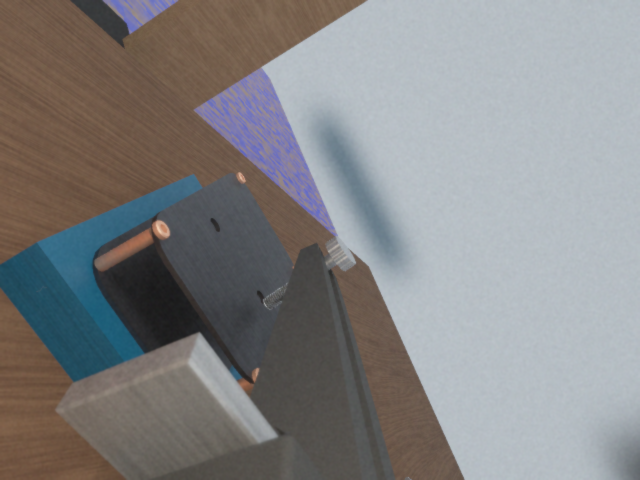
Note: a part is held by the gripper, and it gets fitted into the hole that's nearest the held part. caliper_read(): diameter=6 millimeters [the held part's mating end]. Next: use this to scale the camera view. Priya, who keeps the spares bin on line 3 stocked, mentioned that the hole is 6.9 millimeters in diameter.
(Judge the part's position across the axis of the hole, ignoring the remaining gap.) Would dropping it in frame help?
No

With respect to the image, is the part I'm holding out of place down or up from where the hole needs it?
down

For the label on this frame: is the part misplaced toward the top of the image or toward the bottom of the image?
Bottom

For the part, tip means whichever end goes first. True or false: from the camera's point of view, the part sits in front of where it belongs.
True

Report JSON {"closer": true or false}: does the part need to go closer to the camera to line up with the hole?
{"closer": false}

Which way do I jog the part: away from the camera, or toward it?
away

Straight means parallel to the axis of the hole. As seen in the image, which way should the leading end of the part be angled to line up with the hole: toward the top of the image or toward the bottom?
top

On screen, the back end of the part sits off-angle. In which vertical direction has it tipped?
Up
